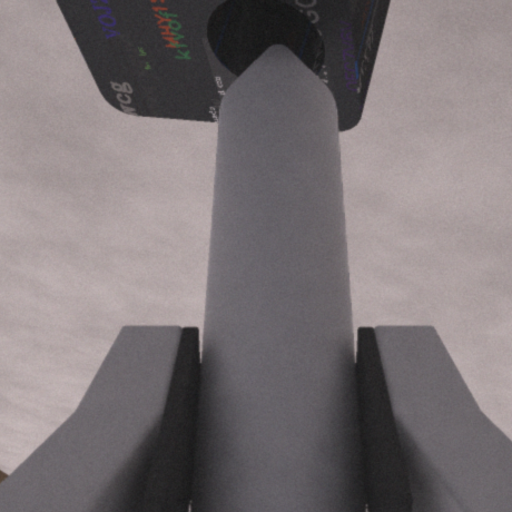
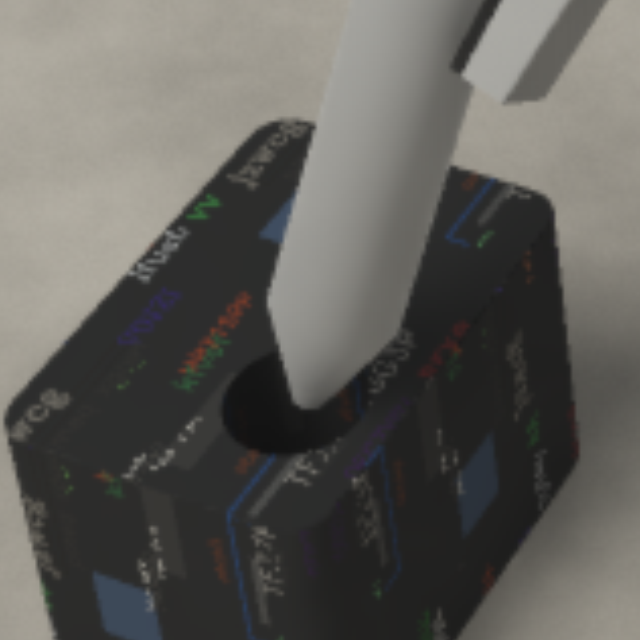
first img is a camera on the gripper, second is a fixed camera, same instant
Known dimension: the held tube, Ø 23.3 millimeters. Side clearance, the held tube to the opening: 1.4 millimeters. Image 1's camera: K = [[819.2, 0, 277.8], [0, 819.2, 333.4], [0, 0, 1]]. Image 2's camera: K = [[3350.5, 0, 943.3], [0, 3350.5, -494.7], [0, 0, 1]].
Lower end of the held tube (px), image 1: (278, 56)
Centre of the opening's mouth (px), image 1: (265, 45)
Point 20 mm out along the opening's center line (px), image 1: (241, 116)
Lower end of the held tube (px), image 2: (308, 397)
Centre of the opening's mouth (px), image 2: (296, 399)
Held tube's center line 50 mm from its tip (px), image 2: (372, 179)
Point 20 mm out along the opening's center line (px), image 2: (282, 316)
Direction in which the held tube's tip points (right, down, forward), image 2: [-0.30, 0.85, 0.43]
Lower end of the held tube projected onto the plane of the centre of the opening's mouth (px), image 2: (310, 407)
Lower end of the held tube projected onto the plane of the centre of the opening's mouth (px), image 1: (280, 48)

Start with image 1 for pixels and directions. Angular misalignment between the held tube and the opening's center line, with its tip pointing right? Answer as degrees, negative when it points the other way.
-9.7

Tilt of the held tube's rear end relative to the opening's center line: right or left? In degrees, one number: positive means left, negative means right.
-9.7

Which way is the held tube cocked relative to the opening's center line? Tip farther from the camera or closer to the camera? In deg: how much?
Farther, 16.3°

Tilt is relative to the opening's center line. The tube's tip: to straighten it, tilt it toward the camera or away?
Toward, by 16.3°.
